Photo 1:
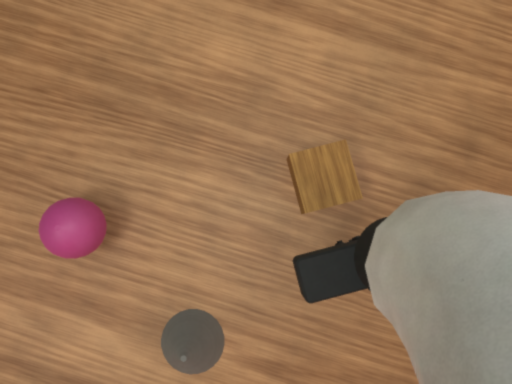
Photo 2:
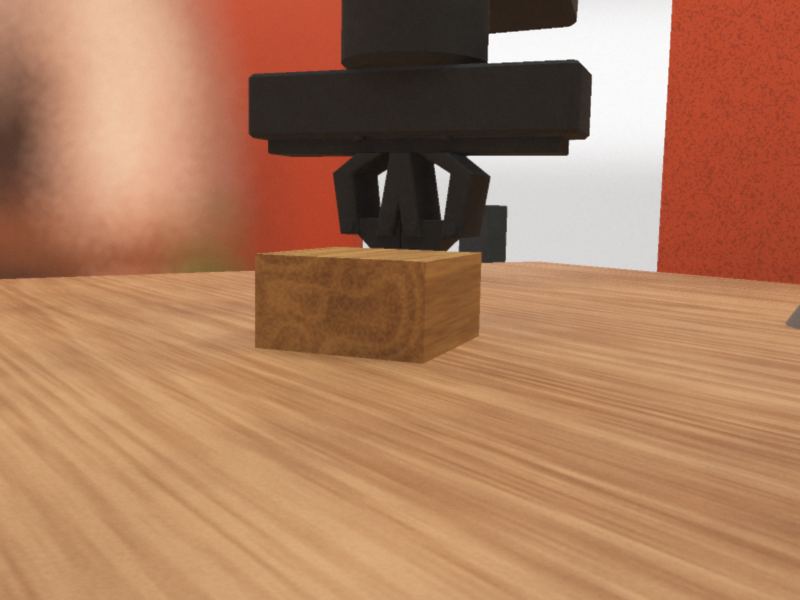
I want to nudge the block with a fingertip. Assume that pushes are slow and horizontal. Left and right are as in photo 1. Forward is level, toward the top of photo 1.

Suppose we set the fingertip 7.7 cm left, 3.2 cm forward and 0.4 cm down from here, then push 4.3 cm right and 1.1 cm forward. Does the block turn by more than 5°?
Yes
